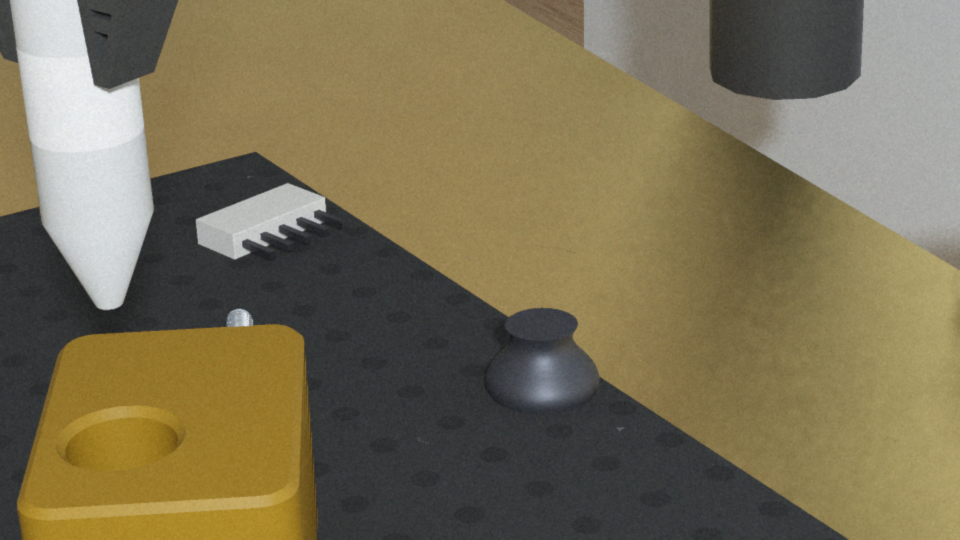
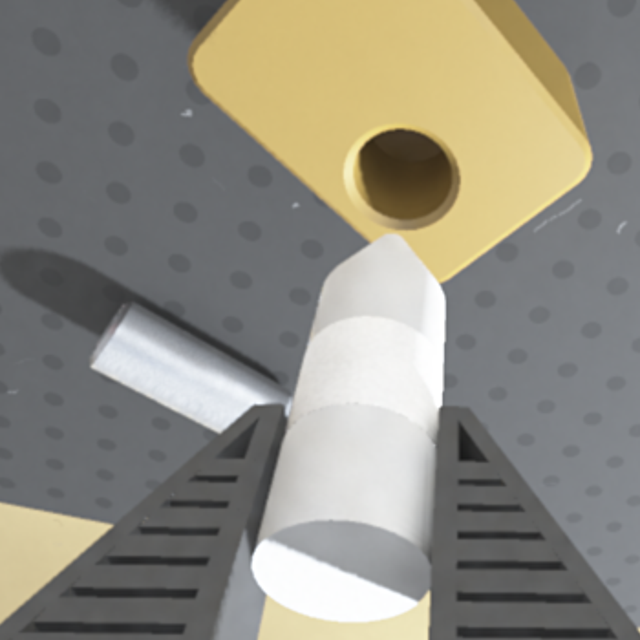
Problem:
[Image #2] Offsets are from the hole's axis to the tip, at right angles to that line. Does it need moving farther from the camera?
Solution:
Yes.
